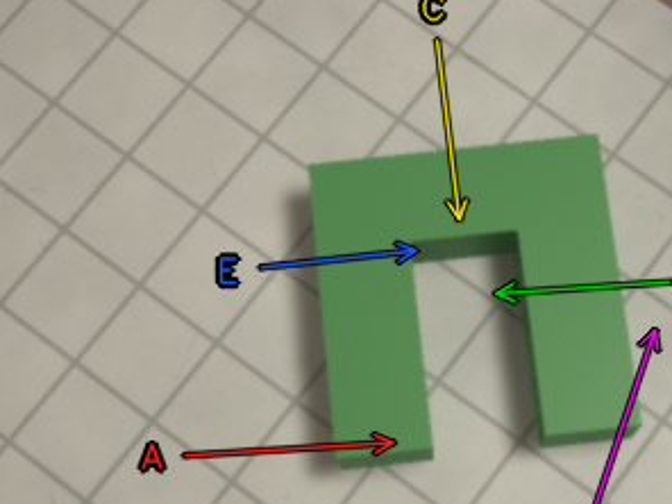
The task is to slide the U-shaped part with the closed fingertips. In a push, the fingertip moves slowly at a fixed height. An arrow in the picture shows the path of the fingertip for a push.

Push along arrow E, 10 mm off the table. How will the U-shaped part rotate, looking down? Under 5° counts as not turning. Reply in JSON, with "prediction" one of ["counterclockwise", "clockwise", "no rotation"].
{"prediction": "clockwise"}
